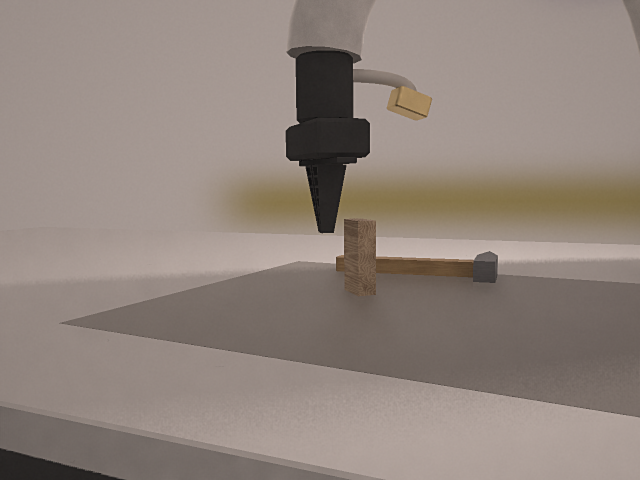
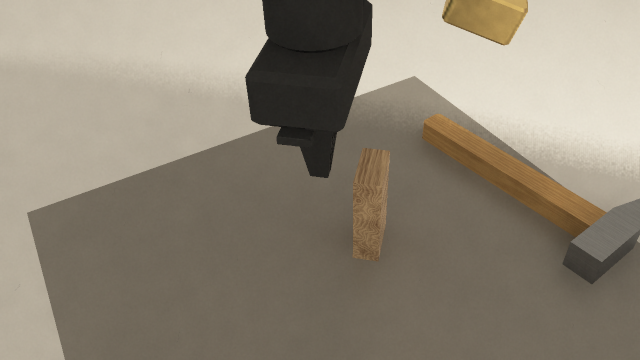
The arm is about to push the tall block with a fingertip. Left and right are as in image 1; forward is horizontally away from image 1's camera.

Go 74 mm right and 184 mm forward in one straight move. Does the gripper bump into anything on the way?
Yes.
